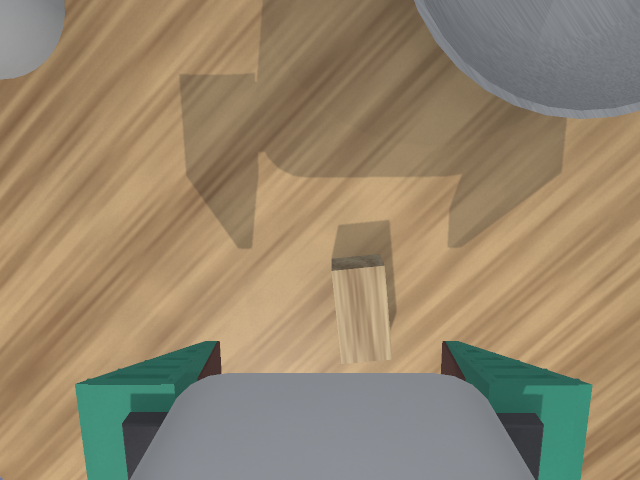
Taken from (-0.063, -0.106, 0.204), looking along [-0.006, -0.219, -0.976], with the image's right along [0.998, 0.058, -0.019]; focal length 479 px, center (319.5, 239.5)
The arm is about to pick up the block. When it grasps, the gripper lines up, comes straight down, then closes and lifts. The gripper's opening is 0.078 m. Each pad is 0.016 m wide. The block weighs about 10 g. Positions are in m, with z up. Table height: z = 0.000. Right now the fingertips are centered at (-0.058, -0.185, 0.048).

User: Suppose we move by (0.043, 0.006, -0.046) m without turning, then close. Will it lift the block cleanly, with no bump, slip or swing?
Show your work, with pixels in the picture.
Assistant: Open fingertips: (340, 307) and (517, 306)
Their height above the table: 0.003 m
Way in: a finger hits the block at (339, 337).
Answer: No.

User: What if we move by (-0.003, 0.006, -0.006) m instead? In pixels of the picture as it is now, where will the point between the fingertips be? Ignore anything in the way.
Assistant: (322, 338)

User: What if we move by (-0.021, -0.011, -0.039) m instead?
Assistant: (281, 340)
